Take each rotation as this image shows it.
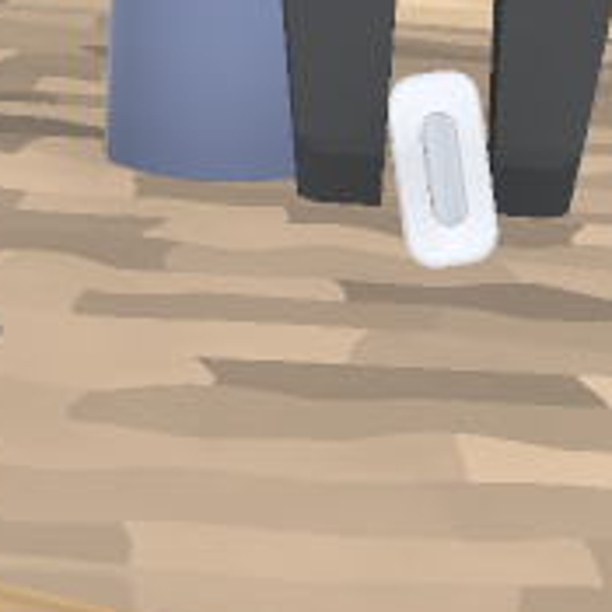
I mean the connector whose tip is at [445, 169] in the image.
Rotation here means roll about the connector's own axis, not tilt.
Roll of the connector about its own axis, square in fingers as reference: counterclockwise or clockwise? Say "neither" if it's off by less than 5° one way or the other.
Counterclockwise
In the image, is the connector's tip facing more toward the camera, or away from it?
Toward
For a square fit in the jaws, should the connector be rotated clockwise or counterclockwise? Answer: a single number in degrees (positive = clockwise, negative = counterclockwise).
12
